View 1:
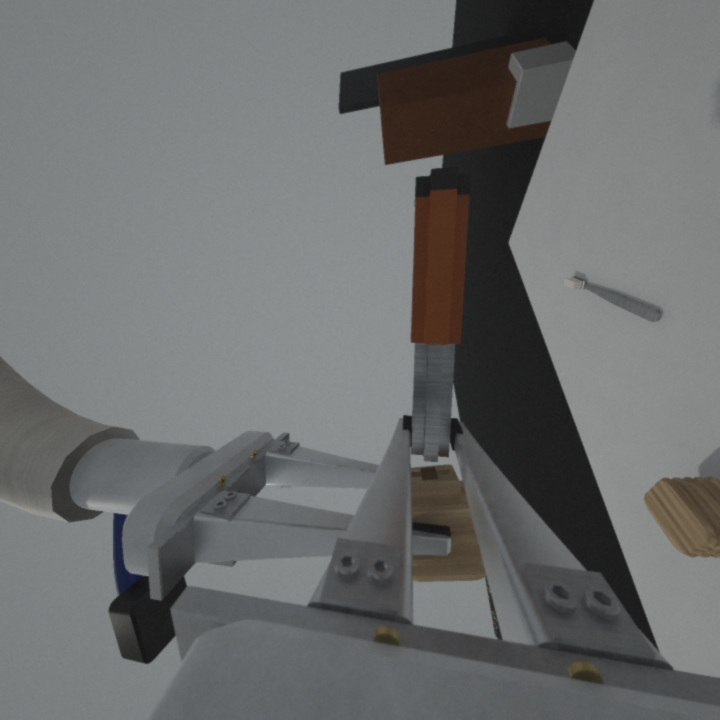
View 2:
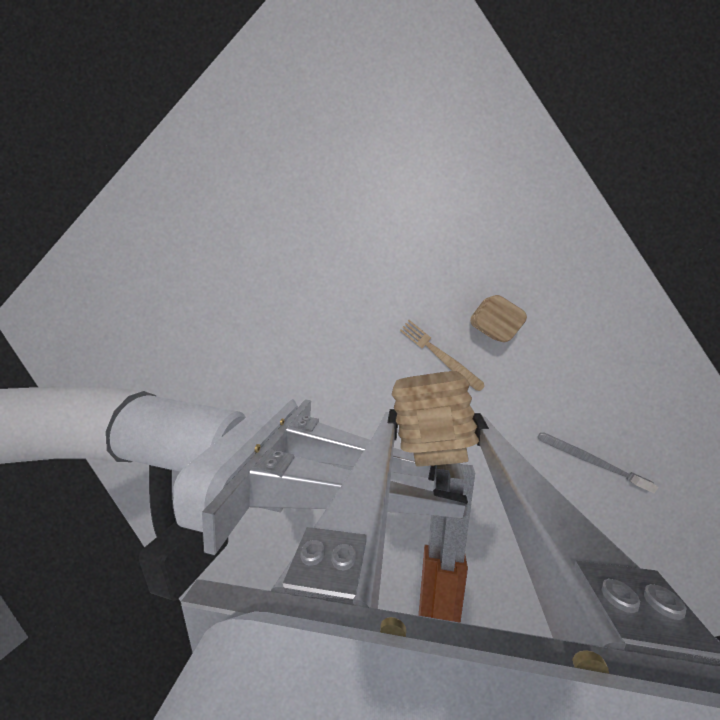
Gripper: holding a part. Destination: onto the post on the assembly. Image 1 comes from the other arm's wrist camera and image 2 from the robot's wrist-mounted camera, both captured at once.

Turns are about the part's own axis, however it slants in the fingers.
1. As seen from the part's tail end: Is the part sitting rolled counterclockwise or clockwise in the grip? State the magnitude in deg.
1 degree clockwise
